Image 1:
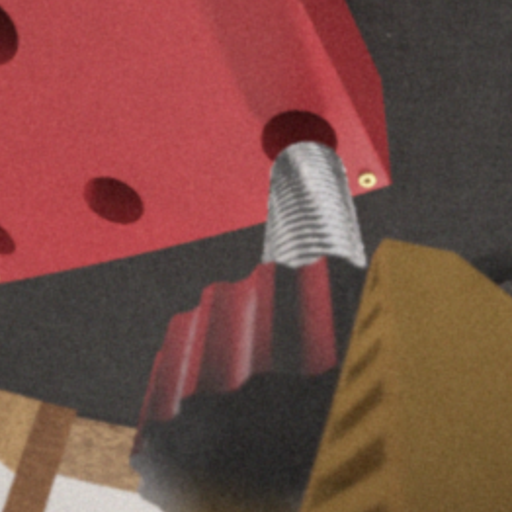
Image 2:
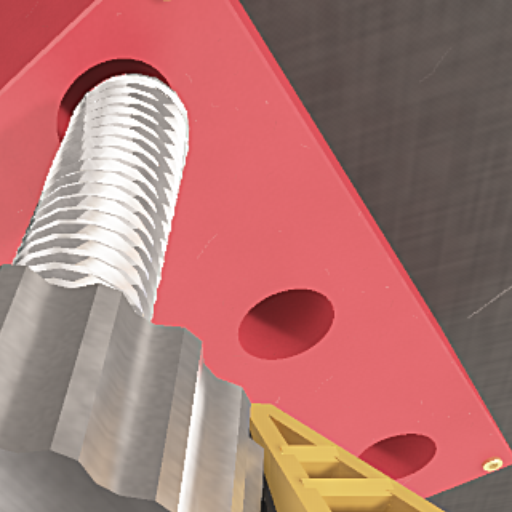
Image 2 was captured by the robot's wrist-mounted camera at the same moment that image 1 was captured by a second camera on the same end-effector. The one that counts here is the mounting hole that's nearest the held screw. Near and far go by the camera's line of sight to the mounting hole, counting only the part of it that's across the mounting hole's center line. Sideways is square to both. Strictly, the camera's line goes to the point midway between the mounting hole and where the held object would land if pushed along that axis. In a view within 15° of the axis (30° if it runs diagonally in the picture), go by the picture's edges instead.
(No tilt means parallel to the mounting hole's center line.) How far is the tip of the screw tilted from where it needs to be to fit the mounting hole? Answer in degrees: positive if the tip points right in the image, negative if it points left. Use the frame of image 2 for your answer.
+15°
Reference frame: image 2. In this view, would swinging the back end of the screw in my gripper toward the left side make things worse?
Yes
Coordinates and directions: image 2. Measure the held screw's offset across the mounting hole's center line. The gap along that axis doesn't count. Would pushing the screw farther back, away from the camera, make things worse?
No
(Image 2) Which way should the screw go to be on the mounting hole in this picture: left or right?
left
